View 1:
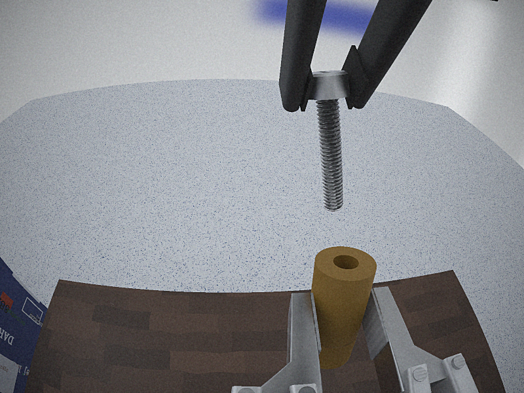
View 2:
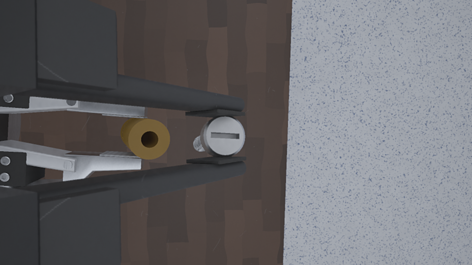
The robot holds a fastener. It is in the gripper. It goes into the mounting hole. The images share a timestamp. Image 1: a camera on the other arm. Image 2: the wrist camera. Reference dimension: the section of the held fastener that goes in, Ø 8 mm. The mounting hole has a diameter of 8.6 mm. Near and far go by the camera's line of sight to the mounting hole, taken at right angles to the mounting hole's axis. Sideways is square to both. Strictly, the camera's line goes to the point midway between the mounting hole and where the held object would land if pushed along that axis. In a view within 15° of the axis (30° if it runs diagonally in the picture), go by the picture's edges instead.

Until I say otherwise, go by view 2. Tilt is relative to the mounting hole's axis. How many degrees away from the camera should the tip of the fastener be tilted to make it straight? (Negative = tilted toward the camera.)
-12°
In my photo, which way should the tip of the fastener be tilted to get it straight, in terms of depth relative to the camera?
Toward the camera
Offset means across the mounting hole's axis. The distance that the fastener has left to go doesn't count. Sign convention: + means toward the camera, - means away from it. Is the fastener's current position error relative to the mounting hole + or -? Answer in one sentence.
The error is -.
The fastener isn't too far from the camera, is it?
Yes, it is.
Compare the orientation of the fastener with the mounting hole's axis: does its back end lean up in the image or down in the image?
up
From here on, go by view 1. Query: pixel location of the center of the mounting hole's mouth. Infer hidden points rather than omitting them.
(346, 261)
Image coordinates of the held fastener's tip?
(333, 206)
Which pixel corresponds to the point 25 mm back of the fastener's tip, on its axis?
(330, 145)
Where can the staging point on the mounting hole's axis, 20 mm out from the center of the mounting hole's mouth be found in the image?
(354, 204)
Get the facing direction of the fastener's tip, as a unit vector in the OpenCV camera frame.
[0.16, 0.86, 0.48]
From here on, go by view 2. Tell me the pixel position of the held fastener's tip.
(200, 144)
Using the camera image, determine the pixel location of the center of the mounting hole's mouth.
(149, 139)
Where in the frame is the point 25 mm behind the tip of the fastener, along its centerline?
(210, 140)
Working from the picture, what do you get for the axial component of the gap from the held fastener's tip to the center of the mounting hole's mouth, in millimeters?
10.2
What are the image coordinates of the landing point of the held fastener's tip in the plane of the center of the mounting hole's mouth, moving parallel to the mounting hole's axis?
(194, 142)
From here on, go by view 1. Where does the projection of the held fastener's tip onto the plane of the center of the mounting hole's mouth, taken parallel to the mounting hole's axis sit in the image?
(330, 229)
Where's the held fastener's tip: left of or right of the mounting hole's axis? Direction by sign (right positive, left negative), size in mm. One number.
-7.2
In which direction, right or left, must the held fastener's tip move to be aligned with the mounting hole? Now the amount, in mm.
7.2 mm right
